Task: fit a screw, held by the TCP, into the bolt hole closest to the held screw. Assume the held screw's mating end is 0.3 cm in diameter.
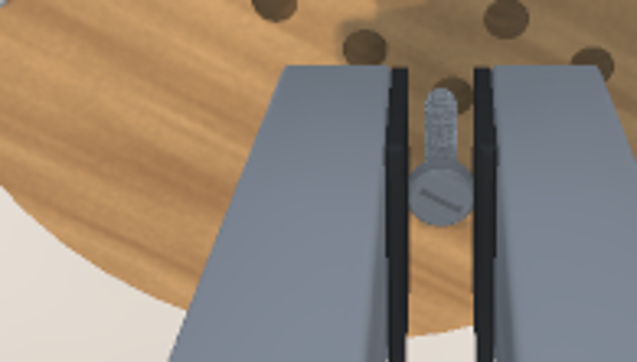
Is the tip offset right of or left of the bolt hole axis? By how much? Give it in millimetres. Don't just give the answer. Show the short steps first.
Tip at (441, 101), bolt hole at (452, 96)
Gap along the axis ≈ 0.1 mm
Pushed straight in, it lands at (441, 100)
Its miss has a component of 11.3 px left
Scale that way ≈ 10.71 px/mm
Offset = 11.3 / 10.71 = 1.1 mm
Answer: 1.1 mm left

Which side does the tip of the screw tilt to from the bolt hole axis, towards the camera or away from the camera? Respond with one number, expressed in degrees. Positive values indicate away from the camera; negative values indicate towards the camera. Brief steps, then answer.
Tip at (441, 101)
10 mm back along its center line: (441, 156)
If it were straight, that would be at (441, 156)
The difference has a component of 0.0 px towards the camera
At about 9.77 px/mm, that's 0.0 / 9.77 = 0.0 mm
Its rear end leans asin(0.0 / 10) = 0° that way
Answer: 0

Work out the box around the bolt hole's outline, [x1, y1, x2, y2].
[430, 77, 474, 115]

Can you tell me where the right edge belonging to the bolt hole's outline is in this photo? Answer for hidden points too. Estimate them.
(474, 96)

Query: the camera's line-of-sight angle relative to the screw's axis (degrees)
29

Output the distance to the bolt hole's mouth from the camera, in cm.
13.8 cm

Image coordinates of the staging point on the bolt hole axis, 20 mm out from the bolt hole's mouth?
(453, 213)
